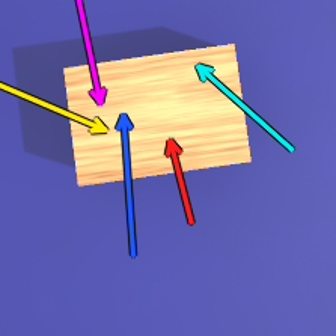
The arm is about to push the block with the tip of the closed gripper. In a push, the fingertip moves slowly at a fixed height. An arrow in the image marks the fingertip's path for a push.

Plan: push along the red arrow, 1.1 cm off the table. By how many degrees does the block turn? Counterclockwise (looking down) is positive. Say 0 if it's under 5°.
0
